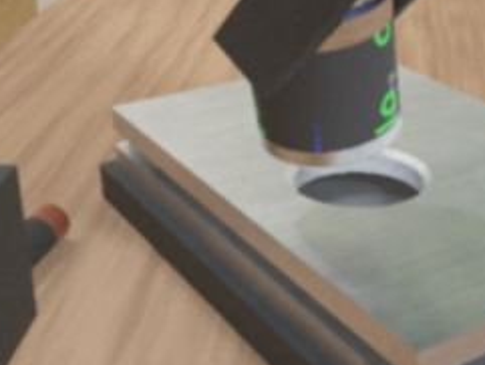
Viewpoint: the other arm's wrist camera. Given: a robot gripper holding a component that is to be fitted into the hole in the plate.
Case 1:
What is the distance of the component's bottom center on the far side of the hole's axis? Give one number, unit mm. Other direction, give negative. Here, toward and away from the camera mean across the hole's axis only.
-20.5

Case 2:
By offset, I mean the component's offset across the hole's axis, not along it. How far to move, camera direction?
20.5 mm away from the camera.

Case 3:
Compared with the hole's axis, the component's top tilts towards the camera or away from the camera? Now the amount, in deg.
Towards, 9 degrees

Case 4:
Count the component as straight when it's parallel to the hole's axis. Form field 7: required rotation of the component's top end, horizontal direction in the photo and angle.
Right, 6°

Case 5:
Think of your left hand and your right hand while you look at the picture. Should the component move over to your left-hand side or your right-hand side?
It should move over to the right-hand side.

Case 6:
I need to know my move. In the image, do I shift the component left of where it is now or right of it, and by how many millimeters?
Right of it, 7.3 mm

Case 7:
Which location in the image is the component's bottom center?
x=330, y=134

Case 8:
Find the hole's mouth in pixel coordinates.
x=358, y=174

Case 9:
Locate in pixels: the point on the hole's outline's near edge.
x=358, y=204

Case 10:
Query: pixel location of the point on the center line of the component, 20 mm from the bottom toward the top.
x=322, y=62

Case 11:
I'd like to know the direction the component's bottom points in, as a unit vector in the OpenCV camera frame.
[0.11, 0.84, 0.53]

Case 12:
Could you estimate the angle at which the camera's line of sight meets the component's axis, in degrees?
58 degrees

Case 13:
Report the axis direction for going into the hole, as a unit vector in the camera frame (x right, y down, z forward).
[0.00, 0.92, 0.39]

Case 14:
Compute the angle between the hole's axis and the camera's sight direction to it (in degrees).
65 degrees

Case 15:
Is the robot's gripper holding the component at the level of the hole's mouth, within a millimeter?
No

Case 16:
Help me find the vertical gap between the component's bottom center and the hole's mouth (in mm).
20.5 mm

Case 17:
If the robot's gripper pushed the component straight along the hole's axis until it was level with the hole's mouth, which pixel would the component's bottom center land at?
x=330, y=208

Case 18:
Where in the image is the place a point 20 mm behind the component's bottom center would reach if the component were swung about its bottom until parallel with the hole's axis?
x=331, y=56
